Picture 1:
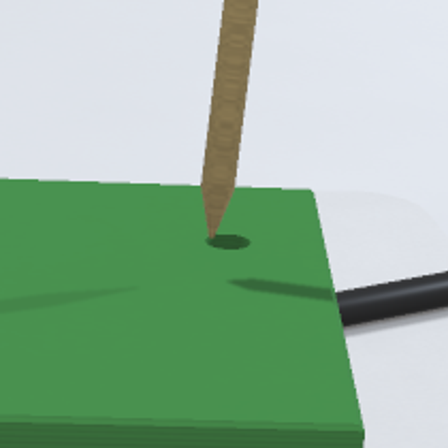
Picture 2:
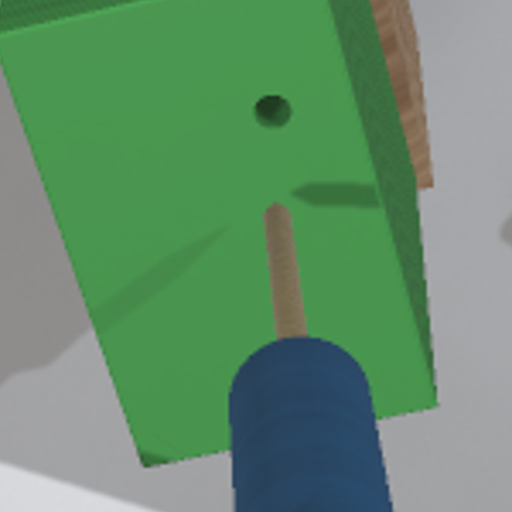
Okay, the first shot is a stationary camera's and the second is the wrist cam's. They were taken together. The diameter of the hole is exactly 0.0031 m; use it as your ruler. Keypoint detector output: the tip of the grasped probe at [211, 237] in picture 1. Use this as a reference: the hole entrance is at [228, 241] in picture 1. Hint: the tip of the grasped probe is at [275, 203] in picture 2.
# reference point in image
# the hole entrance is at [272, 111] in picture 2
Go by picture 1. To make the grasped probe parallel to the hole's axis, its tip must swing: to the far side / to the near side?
far side
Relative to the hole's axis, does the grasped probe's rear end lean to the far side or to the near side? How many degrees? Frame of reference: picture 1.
far side, 9.6°
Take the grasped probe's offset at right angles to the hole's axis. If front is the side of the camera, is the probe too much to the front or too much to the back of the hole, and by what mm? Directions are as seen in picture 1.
Too much to the front, 6.9 mm.
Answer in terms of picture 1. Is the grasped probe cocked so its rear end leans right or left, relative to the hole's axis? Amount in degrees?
right, 4.5°
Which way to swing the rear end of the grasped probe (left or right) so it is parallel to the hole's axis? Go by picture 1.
left
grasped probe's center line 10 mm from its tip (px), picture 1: [230, 85]
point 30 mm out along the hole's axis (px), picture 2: [270, 312]
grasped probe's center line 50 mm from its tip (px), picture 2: [309, 477]
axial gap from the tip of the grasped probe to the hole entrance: 2.7 mm
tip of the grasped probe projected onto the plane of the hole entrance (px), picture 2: [275, 187]
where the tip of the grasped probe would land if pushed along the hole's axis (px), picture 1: [209, 276]
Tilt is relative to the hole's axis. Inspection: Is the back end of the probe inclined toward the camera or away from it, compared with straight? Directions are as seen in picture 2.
The back end is inclined 10.3° toward the camera.
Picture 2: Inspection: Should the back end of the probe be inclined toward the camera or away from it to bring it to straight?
The back end should be inclined 10.3° away from the camera.
